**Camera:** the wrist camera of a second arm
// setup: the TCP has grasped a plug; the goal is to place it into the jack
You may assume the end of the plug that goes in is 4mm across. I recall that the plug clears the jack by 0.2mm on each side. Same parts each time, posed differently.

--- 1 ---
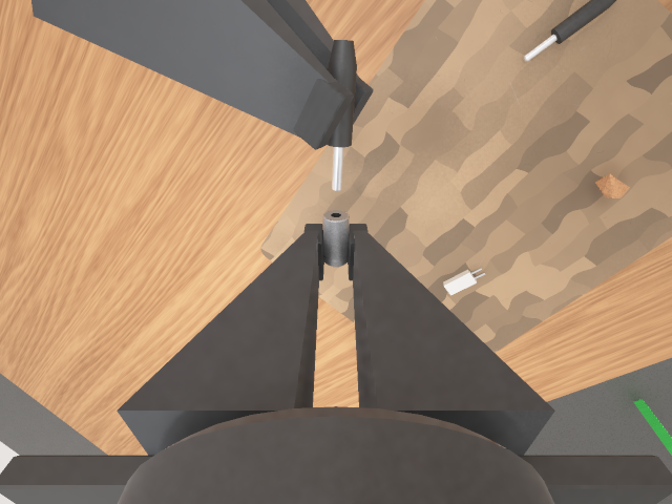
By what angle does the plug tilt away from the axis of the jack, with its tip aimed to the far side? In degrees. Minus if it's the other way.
-2

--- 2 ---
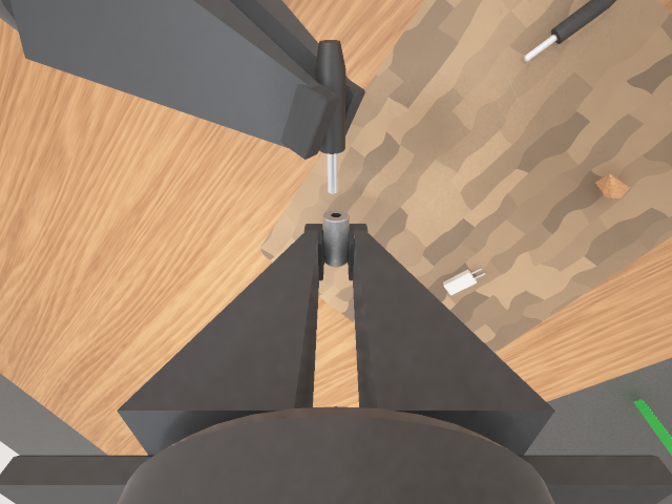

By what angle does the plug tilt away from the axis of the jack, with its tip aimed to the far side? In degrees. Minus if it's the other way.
8

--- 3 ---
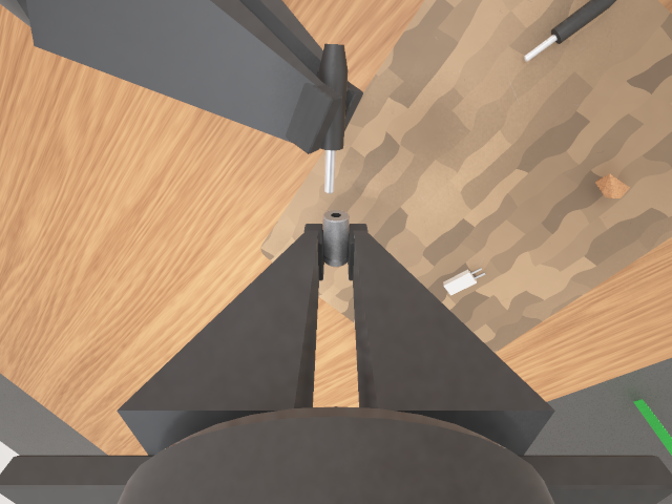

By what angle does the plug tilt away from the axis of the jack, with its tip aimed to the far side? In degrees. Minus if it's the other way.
-1

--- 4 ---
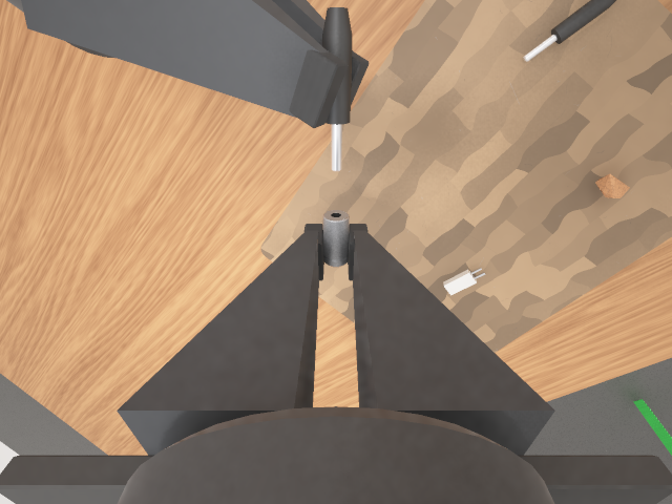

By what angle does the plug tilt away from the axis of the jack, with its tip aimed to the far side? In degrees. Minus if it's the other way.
0

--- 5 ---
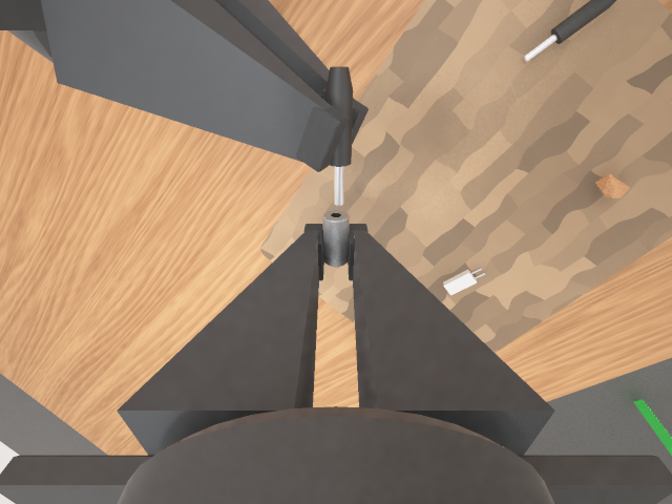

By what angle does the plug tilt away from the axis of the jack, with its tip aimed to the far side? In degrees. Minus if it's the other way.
1

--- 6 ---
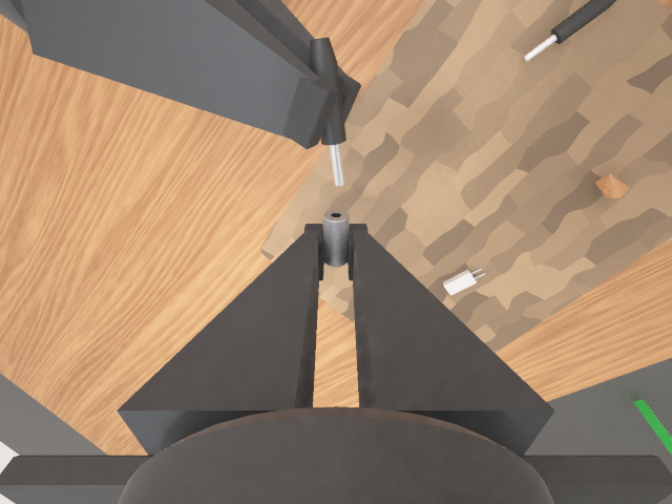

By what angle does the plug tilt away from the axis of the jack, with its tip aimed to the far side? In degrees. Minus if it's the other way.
3

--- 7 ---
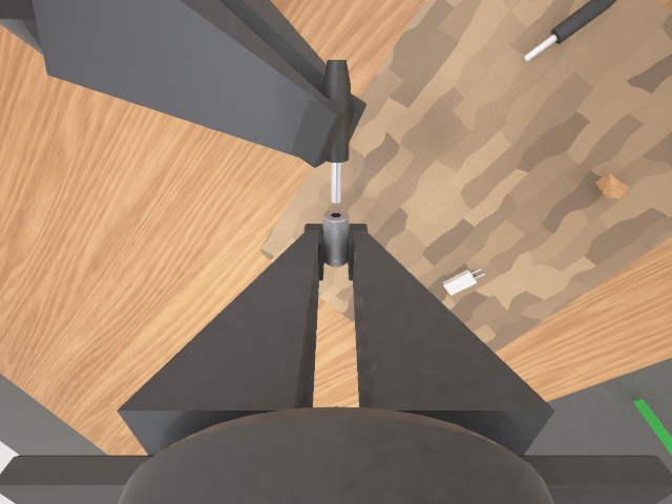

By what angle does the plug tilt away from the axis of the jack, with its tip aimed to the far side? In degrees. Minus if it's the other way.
0

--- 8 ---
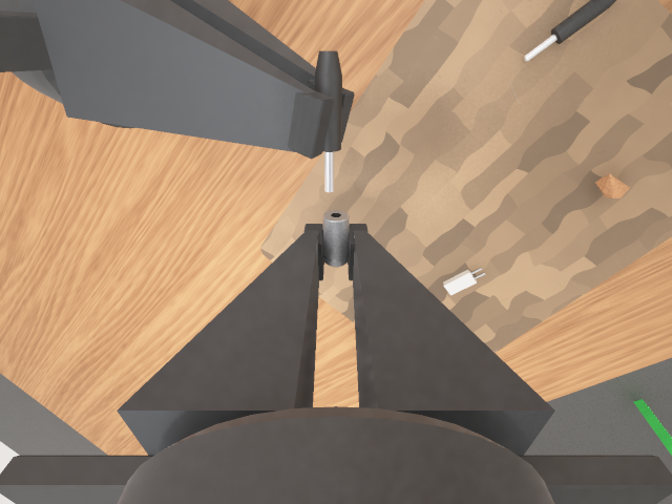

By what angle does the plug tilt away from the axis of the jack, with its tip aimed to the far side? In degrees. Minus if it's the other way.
0
